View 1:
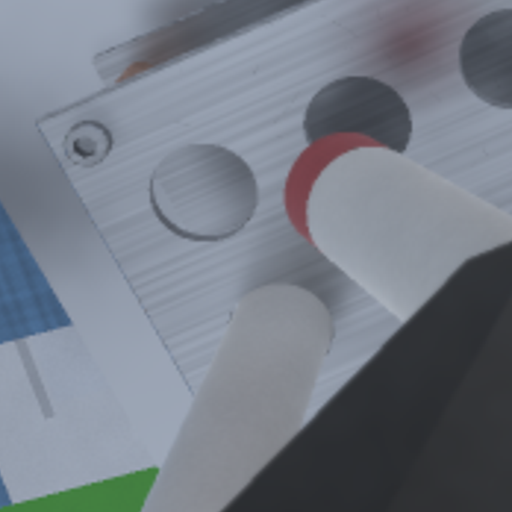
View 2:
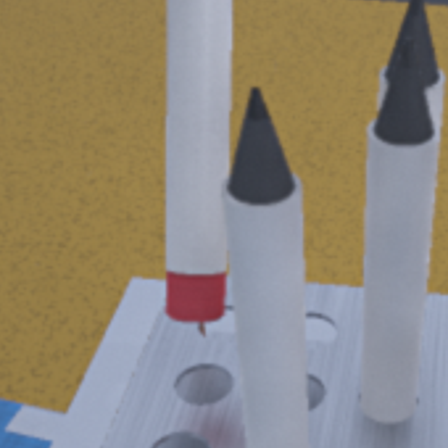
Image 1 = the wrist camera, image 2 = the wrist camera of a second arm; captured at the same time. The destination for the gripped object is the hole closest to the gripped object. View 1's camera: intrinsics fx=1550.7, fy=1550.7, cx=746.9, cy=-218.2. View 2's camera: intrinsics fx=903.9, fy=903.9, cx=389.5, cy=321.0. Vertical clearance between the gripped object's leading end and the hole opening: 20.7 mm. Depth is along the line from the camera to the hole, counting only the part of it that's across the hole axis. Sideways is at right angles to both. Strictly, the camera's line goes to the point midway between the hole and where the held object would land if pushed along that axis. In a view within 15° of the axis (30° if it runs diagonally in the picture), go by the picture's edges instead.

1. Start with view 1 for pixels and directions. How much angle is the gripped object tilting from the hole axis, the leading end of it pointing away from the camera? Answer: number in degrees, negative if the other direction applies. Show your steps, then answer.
Leading end at x=339, y=187
30 mm back along its center line: x=415, y=240
If it were straight, that would be at x=286, y=317
The difference has a component of 96.0 px closer to the camera
At about 8.68 px/mm, that's 96.0 / 8.68 = 11.1 mm
Its back end leans asin(11.1 / 30) = 22° that way, so its leading end points farther from the camera
=> 22

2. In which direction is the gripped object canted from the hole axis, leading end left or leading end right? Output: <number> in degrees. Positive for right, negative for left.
-19

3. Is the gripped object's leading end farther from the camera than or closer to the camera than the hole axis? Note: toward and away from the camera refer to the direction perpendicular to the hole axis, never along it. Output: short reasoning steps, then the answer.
View 1: leading end at x=339, y=187, hole at x=357, y=126
View 2: leading end at x=195, y=317, hole at x=204, y=383
Let g be the gap along the axis, d the offset away from view 1's camera, and s the offset to the right in view 1
s ≈ 0.8 mm
In view 1 it looks 7.7 mm out along the axis: 0.43 g + 0.9 d = 7.7
In view 2 it looks 15.9 mm out along the axis: 0.71 g - 0.64 d + 0.29 s = 15.9
Solving: g = 20.8 mm, d = -1.4 mm
=> Closer
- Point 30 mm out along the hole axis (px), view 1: x=313, y=232
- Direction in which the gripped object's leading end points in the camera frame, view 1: [-0.50, 0.04, 0.86]
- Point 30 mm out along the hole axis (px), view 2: x=191, y=292
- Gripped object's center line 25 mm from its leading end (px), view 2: x=197, y=212
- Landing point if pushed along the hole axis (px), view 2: x=203, y=379
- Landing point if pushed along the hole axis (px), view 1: x=367, y=118
